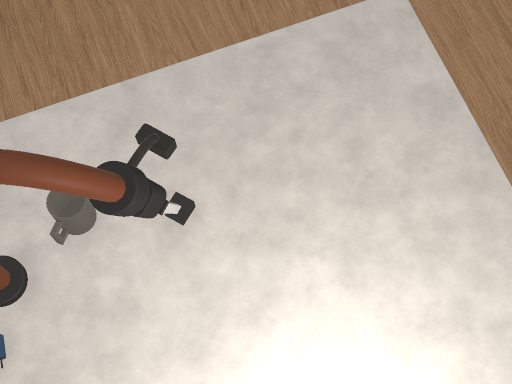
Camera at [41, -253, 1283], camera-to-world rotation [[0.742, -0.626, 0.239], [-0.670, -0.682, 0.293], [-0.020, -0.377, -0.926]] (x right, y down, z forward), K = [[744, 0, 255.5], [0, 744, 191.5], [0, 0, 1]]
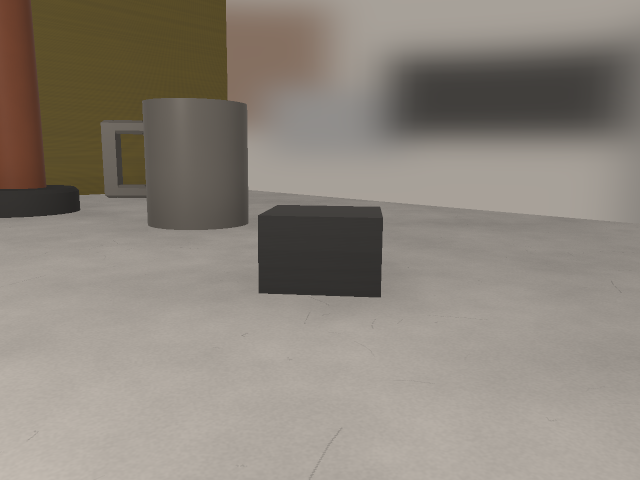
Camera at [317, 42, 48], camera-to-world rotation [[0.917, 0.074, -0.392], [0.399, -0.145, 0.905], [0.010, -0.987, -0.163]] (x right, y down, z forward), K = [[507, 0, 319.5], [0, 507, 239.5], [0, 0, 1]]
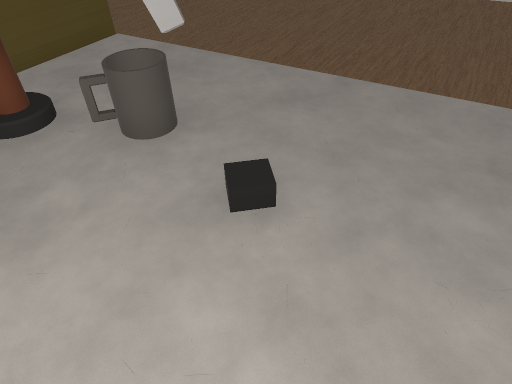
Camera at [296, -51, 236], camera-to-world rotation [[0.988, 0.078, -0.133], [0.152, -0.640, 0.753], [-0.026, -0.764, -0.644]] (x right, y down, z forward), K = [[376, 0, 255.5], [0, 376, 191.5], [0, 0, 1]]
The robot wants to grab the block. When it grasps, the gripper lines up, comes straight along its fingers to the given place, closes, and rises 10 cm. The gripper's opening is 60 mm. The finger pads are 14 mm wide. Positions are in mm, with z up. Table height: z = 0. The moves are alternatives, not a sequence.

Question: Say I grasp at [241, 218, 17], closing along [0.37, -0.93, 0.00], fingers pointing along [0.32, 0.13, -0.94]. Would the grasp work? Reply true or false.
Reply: true

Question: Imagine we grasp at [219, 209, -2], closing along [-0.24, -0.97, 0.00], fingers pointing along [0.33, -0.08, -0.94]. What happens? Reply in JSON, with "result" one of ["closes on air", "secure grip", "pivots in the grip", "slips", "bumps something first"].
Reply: {"result": "bumps something first"}

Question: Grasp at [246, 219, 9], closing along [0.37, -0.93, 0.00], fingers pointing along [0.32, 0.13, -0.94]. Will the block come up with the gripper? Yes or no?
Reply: Yes

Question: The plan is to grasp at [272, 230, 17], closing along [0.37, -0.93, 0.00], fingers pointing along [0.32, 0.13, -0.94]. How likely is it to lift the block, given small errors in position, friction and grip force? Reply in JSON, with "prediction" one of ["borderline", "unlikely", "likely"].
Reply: {"prediction": "borderline"}

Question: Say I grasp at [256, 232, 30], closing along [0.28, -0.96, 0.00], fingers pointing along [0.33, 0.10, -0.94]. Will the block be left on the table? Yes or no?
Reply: Yes

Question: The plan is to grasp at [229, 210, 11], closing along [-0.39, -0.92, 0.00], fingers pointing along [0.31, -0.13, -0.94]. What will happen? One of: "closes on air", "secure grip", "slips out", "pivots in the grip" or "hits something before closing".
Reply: hits something before closing

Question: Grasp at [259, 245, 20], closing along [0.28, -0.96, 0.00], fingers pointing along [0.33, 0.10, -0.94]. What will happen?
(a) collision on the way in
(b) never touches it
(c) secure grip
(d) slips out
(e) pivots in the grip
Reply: a
